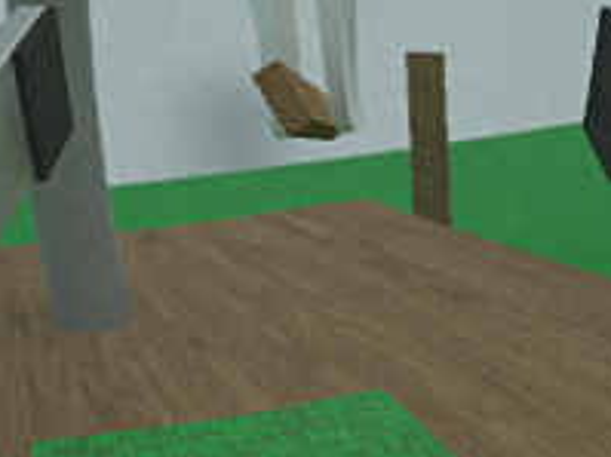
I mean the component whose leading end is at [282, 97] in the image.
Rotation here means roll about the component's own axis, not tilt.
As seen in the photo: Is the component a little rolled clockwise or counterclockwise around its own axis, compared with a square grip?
Counterclockwise
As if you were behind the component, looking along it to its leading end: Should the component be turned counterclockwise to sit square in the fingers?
Yes
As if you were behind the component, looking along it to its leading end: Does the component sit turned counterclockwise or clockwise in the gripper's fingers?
Clockwise
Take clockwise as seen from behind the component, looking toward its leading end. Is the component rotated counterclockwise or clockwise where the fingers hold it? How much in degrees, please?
27° clockwise
